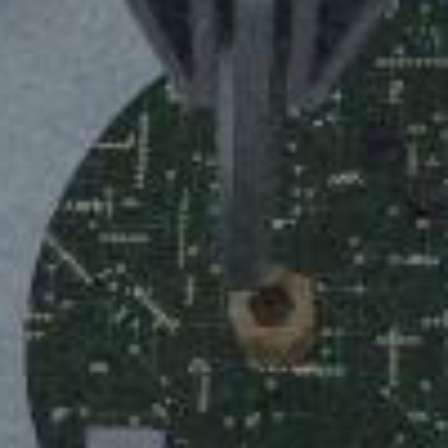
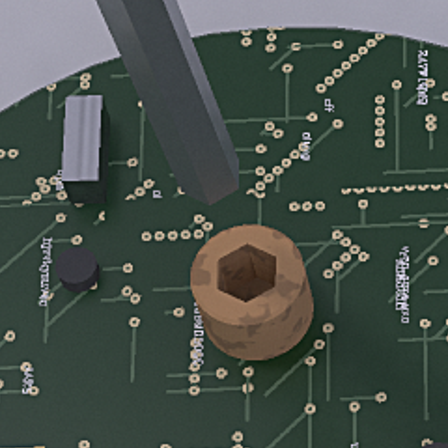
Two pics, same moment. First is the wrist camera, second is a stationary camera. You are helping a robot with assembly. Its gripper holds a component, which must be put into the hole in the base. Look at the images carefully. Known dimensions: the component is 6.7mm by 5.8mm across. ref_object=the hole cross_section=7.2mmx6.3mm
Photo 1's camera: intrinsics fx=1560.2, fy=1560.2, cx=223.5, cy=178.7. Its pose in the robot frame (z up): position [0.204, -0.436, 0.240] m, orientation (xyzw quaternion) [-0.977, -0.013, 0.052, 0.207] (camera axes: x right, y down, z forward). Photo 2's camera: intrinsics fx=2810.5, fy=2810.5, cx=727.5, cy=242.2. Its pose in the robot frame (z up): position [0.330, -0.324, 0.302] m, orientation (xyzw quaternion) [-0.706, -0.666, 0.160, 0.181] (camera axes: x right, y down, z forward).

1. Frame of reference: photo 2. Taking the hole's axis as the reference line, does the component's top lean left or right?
Left

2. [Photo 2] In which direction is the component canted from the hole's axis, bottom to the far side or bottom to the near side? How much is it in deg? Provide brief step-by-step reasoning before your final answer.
If it were straight, the component would be seen about 31° from end-on
It's seen about 26° from end-on
Its top leans 31 - 26 = 5° to the near side, so its bottom points to the far side
=> Far side, 5°

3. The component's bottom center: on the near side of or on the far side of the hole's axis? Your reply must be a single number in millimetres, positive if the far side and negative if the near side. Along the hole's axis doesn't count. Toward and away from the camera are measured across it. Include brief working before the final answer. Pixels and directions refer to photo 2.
Photo 2: bottom at (210, 177), hole at (246, 272)
Photo 1: bottom at (244, 271), hole at (271, 305)
Let g be the gap along the axis, d the offset away from photo 2's camera, and s the offset to the right in photo 2
s ≈ -0.7 mm
In photo 2 it looks 10.5 mm out along the axis: 0.48 g + 0.88 d = 10.5
In photo 1 it looks -2.6 mm across the axis (right is positive): -1.0 d - 0.05 s = -2.6
Solving: g = 17.0 mm, d = 2.6 mm
=> 2.6
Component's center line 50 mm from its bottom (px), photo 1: (250, 108)
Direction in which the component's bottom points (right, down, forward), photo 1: [0.00, 0.39, 0.92]
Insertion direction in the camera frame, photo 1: [0.10, 0.41, 0.91]
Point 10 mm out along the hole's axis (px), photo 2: (233, 229)
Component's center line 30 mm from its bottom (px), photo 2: (156, 47)
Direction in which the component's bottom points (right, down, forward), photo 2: [0.00, 0.38, 0.93]
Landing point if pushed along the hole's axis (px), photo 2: (234, 254)
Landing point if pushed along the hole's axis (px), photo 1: (254, 314)
